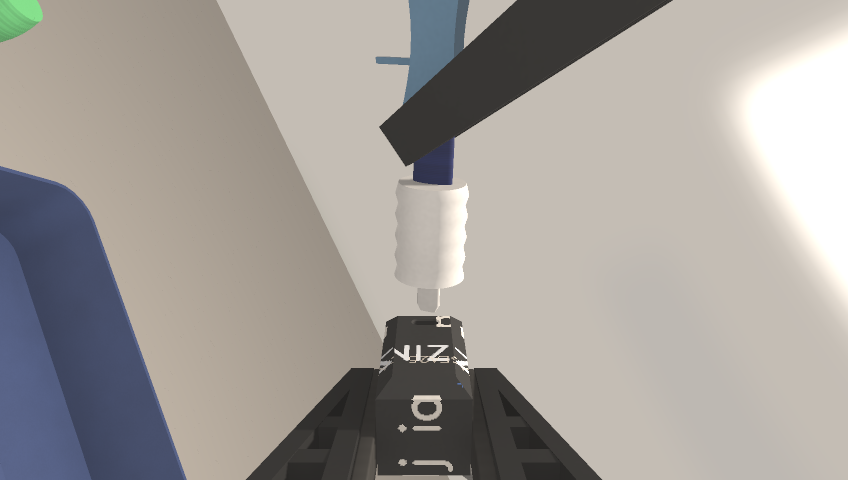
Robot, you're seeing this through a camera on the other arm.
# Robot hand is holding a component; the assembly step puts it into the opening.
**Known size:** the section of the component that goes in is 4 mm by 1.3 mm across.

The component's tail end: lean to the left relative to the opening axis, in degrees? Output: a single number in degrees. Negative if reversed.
-2
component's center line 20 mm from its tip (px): [431, 198]

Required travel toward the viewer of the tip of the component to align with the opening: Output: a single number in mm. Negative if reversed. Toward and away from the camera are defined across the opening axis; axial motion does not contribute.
-3.0

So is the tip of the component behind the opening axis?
no

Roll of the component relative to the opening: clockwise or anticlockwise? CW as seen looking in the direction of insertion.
clockwise

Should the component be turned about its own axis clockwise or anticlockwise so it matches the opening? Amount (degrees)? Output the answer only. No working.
anticlockwise, 21°
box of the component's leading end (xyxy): [420, 308, 435, 312]

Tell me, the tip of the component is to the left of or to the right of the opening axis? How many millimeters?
right, 0.4 mm
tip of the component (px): [427, 310]

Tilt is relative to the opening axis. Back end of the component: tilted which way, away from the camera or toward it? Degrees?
Toward the camera, 2°

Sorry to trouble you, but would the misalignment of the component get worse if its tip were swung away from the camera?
Yes
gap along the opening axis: 3.7 mm
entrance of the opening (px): [425, 321]
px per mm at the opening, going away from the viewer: 2.5

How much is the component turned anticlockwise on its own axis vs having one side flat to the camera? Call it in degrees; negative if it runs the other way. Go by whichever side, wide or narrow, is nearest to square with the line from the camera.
-19
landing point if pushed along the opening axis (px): [427, 329]
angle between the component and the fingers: 52°
